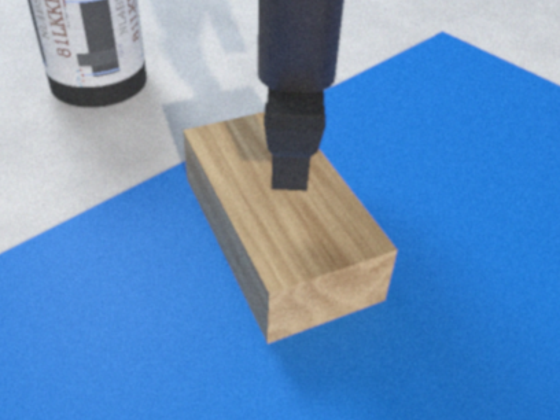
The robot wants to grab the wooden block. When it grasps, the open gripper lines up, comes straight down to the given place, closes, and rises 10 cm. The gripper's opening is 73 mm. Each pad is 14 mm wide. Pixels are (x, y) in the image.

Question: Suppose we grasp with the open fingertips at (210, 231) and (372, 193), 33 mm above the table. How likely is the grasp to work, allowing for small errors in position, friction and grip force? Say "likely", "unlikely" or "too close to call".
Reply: too close to call
